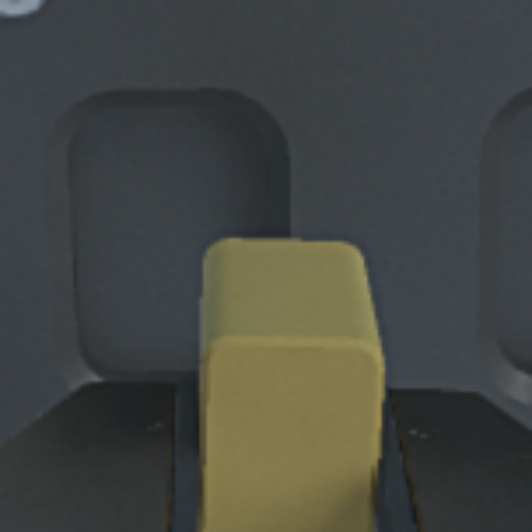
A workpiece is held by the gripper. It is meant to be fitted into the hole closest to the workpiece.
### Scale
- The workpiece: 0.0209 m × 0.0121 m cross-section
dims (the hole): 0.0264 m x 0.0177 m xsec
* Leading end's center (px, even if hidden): [279, 368]
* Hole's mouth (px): [170, 256]
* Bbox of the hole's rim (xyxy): [66, 110, 270, 395]
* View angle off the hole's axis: 17.8°
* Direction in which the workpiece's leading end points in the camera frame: [-0.03, -0.38, 0.92]
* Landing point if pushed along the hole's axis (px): [270, 250]
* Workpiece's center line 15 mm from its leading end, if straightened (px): [284, 443]

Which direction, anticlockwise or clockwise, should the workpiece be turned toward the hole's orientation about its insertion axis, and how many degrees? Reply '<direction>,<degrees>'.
anticlockwise,3.0

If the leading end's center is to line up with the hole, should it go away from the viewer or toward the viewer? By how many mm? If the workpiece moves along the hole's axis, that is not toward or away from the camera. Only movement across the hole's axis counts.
Away, 0.6 mm

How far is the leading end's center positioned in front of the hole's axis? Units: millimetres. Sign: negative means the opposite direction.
0.6
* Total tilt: 0.0°
